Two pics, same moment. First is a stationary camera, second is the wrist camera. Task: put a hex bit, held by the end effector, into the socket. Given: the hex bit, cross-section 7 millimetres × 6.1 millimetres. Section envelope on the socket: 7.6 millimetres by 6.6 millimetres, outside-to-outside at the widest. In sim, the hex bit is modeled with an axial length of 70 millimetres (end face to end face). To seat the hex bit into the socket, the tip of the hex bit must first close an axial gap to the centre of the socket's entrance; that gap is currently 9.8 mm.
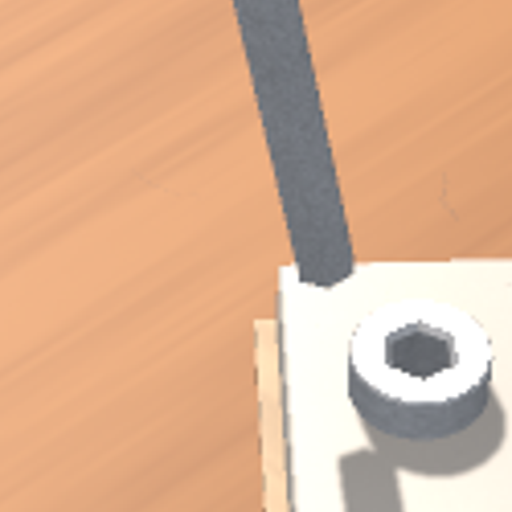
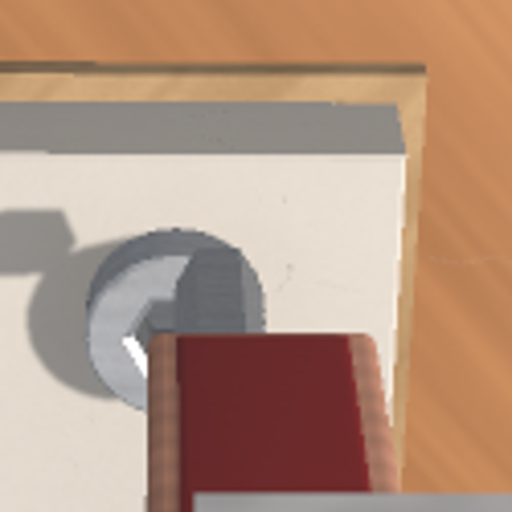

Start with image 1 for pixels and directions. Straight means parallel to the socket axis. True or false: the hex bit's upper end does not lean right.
true
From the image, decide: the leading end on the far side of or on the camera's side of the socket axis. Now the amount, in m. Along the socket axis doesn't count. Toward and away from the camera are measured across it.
far side, 0.0024 m
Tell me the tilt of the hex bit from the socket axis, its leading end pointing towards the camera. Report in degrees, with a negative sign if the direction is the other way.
-1
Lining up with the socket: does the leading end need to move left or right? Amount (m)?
right, 0.0108 m
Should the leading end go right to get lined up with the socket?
yes
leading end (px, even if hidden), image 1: [327, 268]
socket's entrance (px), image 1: [421, 350]
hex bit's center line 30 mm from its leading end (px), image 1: [281, 66]
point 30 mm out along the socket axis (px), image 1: [434, 154]
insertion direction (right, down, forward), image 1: [-0.04, 0.66, 0.75]
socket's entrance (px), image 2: [175, 340]
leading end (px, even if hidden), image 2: [217, 282]
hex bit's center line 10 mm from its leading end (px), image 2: [219, 317]
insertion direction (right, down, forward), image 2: [0.01, -0.54, 0.84]
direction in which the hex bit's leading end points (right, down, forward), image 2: [0.01, -0.38, 0.93]
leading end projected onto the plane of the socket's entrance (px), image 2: [216, 232]
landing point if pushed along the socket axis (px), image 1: [325, 329]
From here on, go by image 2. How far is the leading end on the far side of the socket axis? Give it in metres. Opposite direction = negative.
-0.0105
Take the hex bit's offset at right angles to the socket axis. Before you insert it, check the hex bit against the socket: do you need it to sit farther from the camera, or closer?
Farther
